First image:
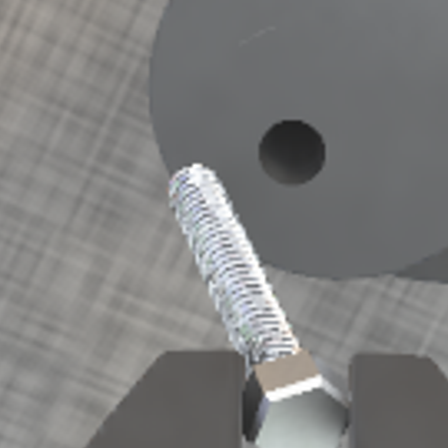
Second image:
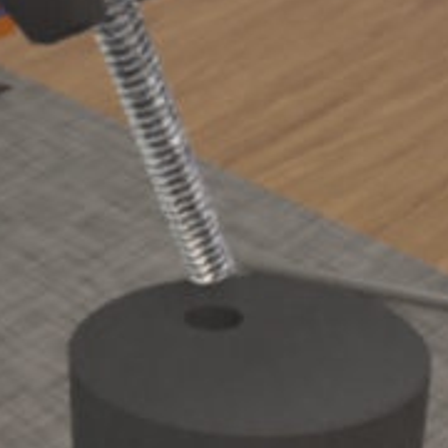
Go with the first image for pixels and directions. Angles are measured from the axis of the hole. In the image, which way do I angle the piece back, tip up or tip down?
Tip down
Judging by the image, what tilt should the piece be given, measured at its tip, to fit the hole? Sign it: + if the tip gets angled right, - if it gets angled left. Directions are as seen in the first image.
15.7°
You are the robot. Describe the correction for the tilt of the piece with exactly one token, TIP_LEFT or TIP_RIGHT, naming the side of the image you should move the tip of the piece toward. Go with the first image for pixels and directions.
TIP_RIGHT
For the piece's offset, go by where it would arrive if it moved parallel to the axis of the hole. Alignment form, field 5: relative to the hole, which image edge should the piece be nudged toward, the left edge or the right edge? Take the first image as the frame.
Right edge
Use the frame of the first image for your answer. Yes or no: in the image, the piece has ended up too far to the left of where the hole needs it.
Yes
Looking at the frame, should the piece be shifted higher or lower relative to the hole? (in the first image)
Higher
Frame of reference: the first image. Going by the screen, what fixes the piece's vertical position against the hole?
Bring it higher
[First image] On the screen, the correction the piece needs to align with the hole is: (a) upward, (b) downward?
(a) upward
